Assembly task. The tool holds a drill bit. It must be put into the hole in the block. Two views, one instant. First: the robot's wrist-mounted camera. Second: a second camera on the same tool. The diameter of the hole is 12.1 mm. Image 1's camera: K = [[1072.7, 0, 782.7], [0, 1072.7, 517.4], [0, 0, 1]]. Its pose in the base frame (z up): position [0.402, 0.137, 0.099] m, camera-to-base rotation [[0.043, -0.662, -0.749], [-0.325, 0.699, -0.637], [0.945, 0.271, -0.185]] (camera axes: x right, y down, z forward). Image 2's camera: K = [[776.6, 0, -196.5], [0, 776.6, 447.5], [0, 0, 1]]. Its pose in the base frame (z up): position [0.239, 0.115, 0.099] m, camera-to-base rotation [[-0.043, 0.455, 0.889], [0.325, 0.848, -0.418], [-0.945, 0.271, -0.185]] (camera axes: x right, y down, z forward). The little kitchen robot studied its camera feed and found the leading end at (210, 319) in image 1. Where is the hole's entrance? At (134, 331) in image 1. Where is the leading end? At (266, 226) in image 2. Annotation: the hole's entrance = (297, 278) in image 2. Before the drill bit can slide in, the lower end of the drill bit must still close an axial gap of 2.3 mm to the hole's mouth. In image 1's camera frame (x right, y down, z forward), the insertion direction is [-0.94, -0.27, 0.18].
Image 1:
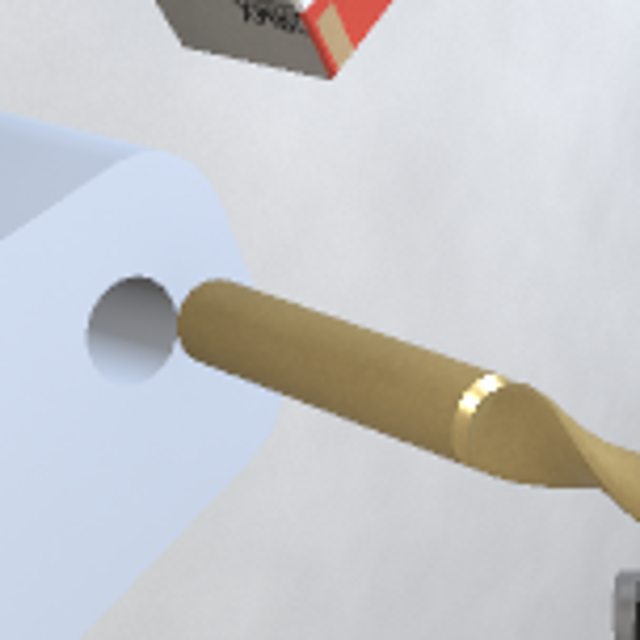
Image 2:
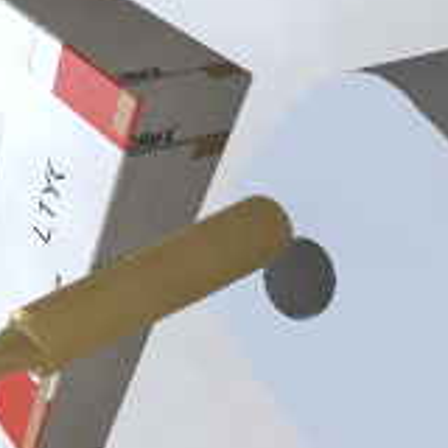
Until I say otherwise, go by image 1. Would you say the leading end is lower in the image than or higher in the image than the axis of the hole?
higher
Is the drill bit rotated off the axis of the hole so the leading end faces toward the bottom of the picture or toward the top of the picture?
up
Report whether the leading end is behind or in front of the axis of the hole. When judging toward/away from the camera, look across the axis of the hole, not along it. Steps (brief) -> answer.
Image 1: leading end at (210, 319), hole at (134, 331)
Image 2: leading end at (266, 226), hole at (297, 278)
Let g be the gap along the axis, d the offset away from image 1's camera, and s the offset downward in image 1
s ≈ -3.6 mm
In image 1 it looks 6.8 mm out along the axis: 0.73 g + 0.68 d + 0.01 s = 6.8
In image 2 it looks -8.4 mm across the axis (down is positive): -0.93 d + 0.36 s = -8.4
Solving: g = 2.2 mm, d = 7.6 mm
Answer: behind
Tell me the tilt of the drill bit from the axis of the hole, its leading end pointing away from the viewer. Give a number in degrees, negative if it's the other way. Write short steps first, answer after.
If it were straight, the drill bit would be seen about 50° from end-on
It's seen about 40° from end-on
Its rear end leans 50 - 40 = 10° toward the viewer, so its leading end points away from the viewer
Answer: 10
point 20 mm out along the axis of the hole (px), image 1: (291, 376)
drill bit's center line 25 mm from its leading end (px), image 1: (372, 379)
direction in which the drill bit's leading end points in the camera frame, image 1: [-0.88, -0.32, 0.34]
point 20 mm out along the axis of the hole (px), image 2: (178, 312)
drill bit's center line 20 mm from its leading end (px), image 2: (154, 282)
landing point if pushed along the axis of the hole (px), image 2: (280, 223)
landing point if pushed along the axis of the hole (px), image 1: (193, 315)
